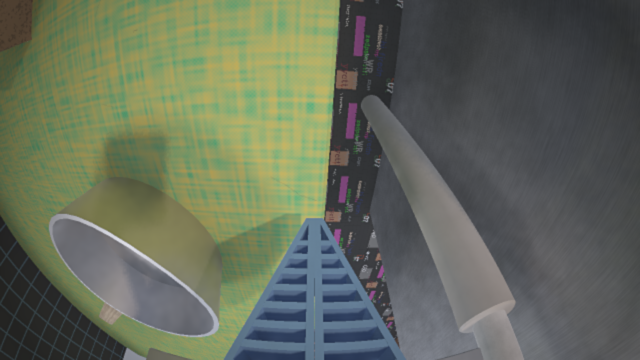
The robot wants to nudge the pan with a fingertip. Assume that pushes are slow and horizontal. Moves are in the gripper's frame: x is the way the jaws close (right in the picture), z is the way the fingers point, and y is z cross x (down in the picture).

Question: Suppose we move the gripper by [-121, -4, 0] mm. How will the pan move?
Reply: It slides, and turns counterclockwise by about 25° (seen from above).

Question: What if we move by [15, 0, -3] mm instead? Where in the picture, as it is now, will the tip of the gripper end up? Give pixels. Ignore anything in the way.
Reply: [342, 230]
